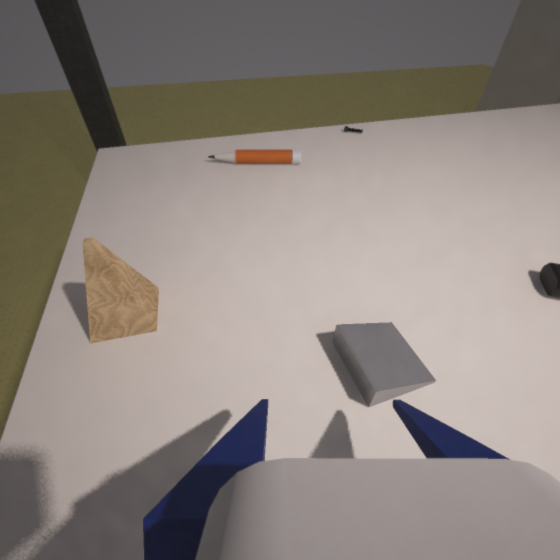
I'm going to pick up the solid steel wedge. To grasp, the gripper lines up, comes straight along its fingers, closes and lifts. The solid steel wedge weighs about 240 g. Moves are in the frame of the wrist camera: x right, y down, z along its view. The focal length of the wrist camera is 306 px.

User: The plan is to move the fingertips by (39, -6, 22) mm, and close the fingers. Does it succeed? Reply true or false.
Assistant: false
